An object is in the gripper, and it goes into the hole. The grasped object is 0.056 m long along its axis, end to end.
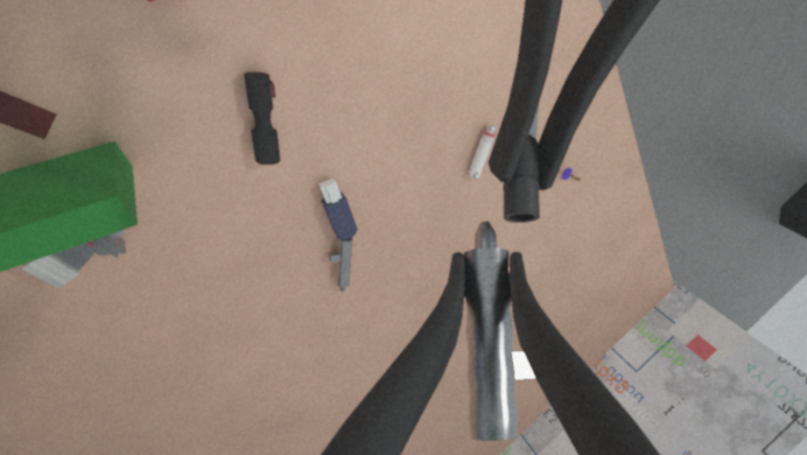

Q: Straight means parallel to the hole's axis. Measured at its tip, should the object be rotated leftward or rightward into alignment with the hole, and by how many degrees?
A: Rightward, 2°

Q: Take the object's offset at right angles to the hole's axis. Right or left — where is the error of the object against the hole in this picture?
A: Left
